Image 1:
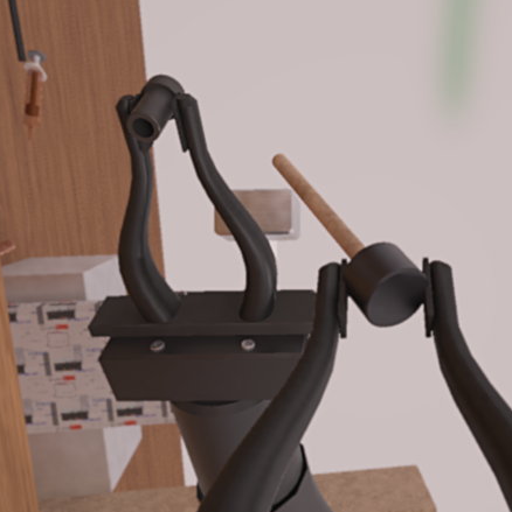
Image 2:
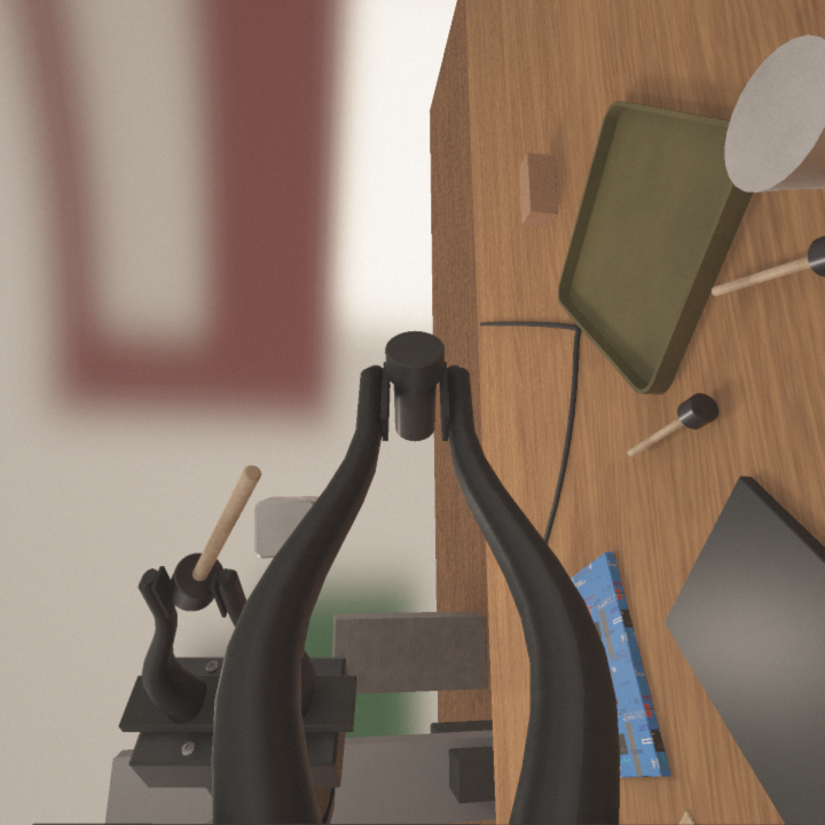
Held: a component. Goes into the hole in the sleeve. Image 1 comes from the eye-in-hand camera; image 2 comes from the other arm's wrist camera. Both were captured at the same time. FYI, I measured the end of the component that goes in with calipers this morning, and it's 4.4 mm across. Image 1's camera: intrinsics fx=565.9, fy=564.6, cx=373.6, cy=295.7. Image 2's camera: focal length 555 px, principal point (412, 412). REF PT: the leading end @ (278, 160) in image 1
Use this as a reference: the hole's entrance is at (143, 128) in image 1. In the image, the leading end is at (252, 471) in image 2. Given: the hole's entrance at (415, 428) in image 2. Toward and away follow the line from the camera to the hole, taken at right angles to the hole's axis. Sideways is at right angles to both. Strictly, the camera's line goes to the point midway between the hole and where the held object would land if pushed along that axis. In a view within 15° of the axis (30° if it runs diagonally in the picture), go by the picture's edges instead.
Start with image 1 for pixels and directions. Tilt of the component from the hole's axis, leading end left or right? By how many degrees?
Left, 23 degrees
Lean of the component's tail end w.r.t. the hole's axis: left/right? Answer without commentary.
Right
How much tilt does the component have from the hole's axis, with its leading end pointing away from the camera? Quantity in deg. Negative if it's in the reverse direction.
17
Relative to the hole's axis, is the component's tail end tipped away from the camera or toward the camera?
Toward
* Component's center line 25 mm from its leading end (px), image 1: (314, 201)
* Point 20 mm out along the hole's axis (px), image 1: (119, 163)
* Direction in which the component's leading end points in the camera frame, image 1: [-0.47, -0.58, 0.67]
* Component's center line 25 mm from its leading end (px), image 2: (226, 522)
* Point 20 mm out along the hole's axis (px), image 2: (415, 480)
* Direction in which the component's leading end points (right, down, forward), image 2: [0.47, -0.62, -0.63]
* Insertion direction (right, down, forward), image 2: [0.00, -0.72, -0.70]
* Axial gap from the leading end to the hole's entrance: 9 mm
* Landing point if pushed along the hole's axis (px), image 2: (245, 447)
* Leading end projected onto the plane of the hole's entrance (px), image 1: (282, 145)
